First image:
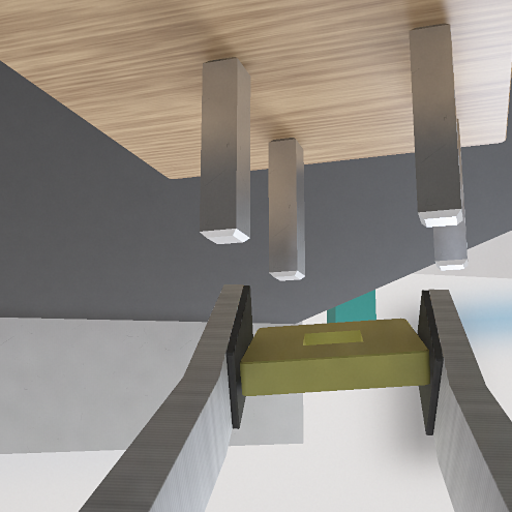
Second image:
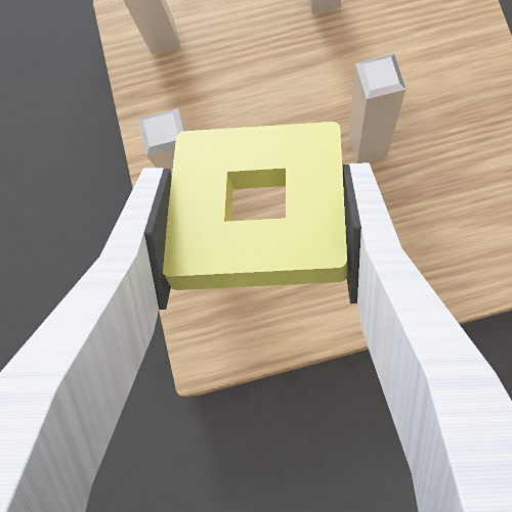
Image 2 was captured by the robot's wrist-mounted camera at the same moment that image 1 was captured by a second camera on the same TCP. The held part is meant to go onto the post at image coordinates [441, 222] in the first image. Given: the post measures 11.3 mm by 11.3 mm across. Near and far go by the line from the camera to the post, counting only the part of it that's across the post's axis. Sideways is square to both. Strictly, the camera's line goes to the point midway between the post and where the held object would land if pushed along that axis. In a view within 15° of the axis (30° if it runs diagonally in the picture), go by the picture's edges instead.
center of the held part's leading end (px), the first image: (332, 337)
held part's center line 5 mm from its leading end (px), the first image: (334, 361)
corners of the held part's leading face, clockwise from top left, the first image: (257, 327), (405, 317), (430, 350), (238, 363)
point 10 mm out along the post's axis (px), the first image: (443, 258)
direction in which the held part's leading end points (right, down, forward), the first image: [-0.07, -0.99, -0.11]
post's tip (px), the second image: (161, 129)
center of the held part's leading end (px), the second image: (260, 211)
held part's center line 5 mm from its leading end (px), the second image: (256, 197)
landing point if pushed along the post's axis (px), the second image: (273, 246)
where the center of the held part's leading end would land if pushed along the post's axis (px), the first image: (329, 182)

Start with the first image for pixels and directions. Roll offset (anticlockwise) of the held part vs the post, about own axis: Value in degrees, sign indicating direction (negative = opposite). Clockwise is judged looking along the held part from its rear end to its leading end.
-13

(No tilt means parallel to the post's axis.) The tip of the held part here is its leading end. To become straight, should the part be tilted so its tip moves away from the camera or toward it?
It should be tilted so its tip moves away from the camera.

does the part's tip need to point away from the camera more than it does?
yes

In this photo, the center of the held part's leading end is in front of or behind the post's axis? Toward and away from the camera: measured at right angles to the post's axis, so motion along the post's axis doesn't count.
in front

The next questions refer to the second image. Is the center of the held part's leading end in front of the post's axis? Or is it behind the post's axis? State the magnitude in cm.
in front, 4.35 cm

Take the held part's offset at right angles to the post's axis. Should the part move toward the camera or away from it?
away
